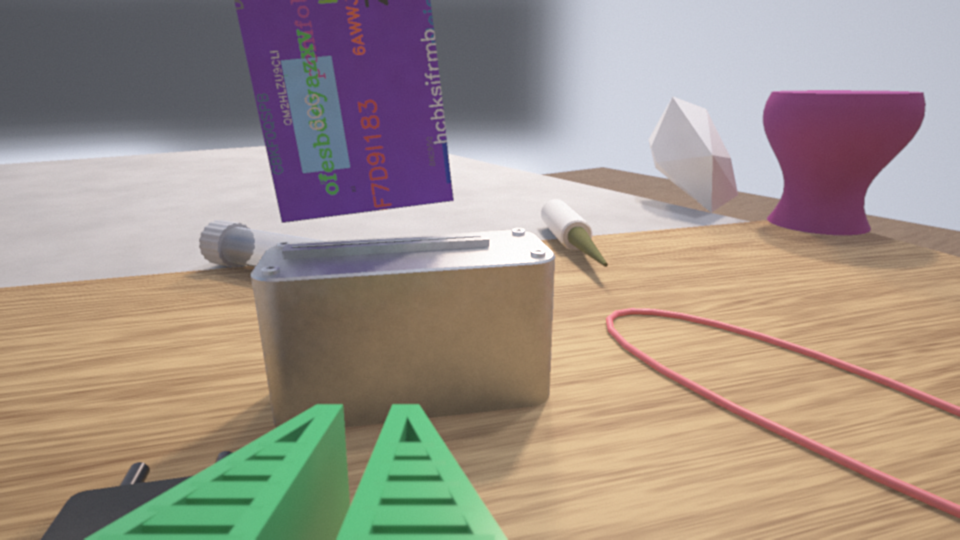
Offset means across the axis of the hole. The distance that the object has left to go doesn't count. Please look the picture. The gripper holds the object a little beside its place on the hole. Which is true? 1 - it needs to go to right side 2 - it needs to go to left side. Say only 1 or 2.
1
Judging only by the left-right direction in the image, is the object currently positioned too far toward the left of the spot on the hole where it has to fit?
Yes
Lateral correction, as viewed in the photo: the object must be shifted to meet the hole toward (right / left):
Right
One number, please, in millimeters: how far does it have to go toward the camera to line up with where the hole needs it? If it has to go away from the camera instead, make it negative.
+15.5 mm
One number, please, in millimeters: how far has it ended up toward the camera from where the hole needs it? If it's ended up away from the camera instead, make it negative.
-15.5 mm
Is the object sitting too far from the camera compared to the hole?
Yes
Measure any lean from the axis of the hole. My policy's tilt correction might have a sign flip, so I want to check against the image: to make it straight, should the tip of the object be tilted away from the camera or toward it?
The tip should be tilted away from the camera.
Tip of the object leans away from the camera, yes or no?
No
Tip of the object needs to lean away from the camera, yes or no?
Yes
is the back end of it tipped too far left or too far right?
left
